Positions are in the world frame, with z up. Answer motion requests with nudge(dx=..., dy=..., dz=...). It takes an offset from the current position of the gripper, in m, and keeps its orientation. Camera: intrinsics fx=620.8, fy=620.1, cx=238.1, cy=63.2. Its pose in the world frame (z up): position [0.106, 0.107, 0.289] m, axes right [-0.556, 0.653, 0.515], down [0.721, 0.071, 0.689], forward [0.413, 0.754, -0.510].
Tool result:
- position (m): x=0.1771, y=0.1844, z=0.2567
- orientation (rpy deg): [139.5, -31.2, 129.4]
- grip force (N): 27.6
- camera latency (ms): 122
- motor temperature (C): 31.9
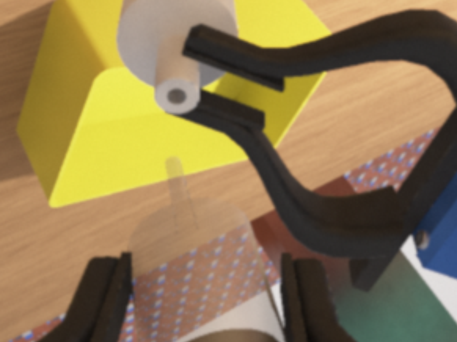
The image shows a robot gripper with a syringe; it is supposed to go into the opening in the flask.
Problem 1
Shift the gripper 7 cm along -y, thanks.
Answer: nudge(dx=0.0000, dy=-0.0700, dz=0.0000)
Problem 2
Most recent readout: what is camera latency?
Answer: 122 ms
